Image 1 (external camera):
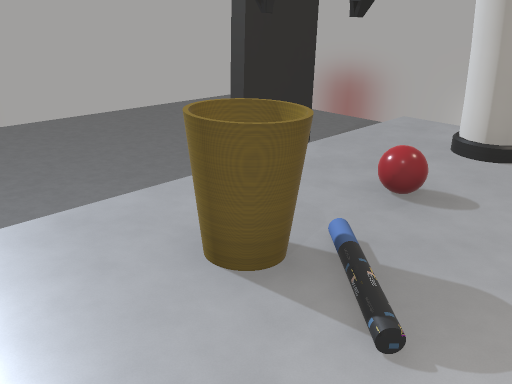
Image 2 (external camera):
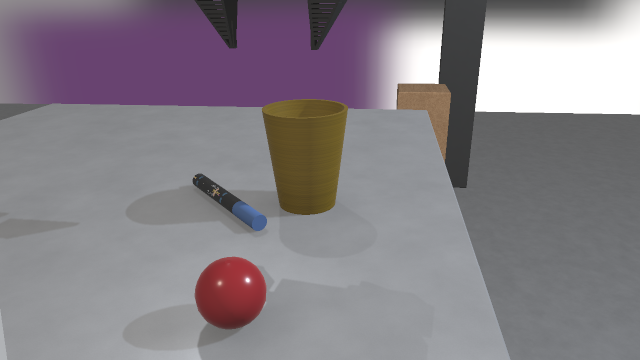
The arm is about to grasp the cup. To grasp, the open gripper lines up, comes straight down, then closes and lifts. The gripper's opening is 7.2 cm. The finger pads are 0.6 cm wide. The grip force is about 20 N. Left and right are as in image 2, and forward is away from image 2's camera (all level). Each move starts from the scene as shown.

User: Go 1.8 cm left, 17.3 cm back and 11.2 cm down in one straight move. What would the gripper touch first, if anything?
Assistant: Nothing

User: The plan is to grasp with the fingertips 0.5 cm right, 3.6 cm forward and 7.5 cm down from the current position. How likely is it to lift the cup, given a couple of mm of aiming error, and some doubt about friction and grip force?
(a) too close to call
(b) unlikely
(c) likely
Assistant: c

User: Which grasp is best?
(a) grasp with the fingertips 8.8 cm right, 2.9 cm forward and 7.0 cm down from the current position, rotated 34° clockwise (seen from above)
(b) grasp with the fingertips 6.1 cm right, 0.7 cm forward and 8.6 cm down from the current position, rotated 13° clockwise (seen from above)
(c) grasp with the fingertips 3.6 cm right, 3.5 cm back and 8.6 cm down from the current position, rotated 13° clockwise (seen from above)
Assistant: (b)
